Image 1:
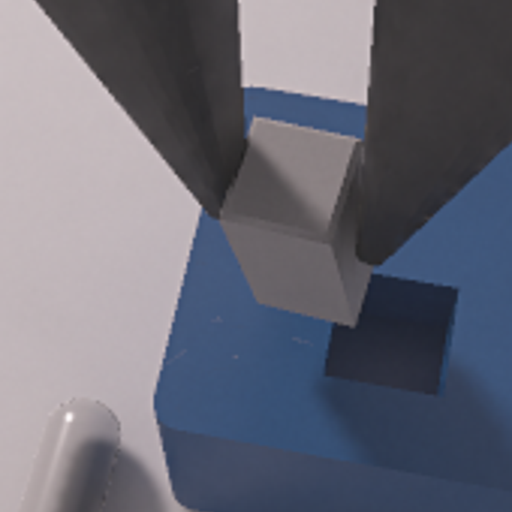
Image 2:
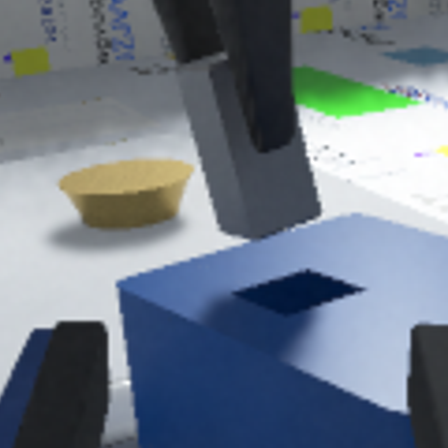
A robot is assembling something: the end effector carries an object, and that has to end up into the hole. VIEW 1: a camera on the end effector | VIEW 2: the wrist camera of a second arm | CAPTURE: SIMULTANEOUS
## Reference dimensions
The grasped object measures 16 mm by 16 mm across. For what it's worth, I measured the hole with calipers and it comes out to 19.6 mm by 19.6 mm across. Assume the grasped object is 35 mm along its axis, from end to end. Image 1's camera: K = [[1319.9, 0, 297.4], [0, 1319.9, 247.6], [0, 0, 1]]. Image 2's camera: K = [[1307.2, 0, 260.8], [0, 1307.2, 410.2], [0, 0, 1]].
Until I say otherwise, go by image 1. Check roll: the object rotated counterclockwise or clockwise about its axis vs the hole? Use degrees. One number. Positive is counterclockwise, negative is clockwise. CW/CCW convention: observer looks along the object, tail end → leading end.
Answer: -7
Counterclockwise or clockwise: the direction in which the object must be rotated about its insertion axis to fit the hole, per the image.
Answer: counterclockwise
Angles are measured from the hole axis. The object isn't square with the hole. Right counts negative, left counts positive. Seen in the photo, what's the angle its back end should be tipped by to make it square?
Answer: -8°
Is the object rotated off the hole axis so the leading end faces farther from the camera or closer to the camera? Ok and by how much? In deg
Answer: 6° farther
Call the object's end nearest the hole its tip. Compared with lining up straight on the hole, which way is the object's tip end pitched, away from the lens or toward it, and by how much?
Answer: Away from the lens, 6°
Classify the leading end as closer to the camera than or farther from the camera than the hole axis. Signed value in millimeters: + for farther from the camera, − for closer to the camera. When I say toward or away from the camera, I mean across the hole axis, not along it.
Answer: +4.1
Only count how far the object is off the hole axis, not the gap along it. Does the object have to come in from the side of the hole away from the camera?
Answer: Yes
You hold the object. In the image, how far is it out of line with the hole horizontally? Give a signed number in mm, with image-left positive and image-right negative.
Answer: +12.6 mm
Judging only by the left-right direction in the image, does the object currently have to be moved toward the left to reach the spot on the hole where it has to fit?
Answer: No
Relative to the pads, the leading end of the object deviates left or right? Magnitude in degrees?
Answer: 8° right
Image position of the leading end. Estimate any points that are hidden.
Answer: [321, 270]
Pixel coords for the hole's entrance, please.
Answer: [392, 331]
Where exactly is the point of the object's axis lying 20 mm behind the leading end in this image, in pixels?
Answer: [305, 220]
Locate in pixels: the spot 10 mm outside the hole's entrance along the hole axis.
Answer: [397, 305]
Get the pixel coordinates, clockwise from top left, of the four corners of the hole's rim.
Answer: [343, 267], [459, 288], [443, 397], [322, 375]
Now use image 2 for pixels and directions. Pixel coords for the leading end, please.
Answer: [271, 226]
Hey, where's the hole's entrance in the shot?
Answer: [297, 291]
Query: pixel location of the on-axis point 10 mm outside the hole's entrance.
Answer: [293, 242]
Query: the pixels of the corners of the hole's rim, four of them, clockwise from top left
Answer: [228, 293], [308, 268], [368, 289], [286, 316]
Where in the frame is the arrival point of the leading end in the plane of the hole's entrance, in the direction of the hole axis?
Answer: [275, 273]
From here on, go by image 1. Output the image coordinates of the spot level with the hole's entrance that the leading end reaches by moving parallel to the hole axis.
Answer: [319, 297]
